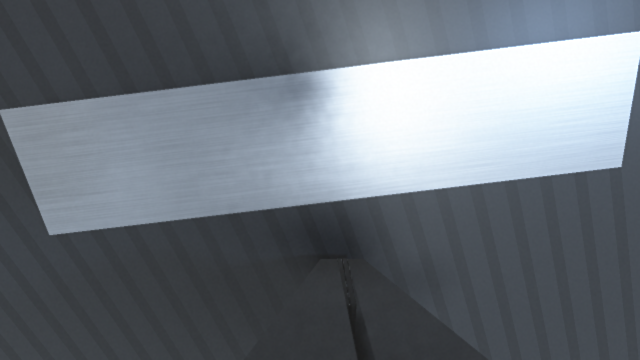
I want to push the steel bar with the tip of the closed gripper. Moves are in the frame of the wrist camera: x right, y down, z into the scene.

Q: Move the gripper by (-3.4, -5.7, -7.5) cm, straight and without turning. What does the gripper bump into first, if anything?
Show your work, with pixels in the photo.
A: Path of the gripper's tip: (341, 279) to (117, 27)
Height above the table: 0.6 cm to 6.0 cm
Nothing is in the way.
Answer: Nothing
